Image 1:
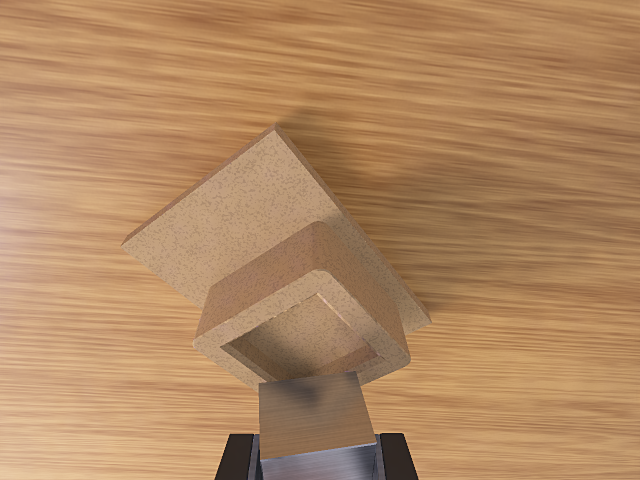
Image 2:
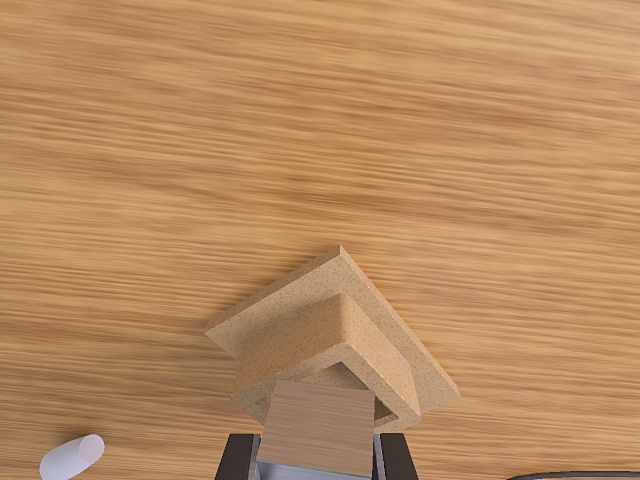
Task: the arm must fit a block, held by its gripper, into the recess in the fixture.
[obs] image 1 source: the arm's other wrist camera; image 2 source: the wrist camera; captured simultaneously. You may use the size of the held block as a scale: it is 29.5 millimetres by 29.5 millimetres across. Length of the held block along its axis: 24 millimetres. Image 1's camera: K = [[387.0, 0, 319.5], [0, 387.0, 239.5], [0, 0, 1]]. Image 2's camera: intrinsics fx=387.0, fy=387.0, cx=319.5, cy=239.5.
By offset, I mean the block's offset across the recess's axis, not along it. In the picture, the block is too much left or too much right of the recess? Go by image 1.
Too much right
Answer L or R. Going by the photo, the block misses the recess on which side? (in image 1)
R
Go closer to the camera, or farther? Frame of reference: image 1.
Closer.
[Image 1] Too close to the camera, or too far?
Too far.
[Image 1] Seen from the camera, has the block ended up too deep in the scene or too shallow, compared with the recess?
Too deep
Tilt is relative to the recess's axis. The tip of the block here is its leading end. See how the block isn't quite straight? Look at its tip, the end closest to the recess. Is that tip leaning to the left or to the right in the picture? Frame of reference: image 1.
Left
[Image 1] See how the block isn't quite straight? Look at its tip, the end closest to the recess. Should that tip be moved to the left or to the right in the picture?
Right
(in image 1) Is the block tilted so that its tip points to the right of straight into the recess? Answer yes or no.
no
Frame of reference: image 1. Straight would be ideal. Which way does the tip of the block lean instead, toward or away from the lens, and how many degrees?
Away from the lens, 5.5°
